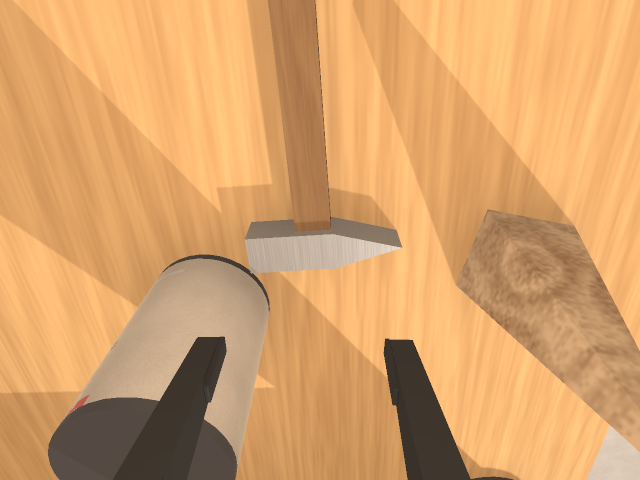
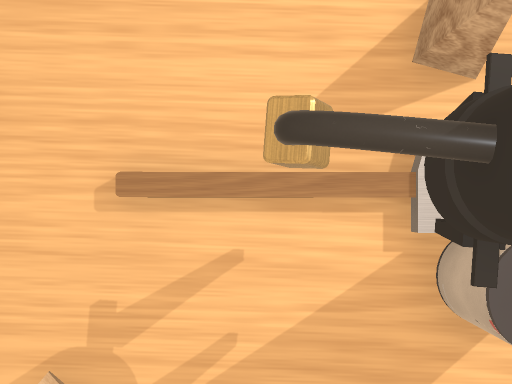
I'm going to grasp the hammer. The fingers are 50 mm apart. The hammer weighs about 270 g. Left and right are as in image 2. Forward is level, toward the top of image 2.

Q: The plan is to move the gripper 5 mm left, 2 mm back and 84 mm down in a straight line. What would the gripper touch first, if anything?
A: Nothing
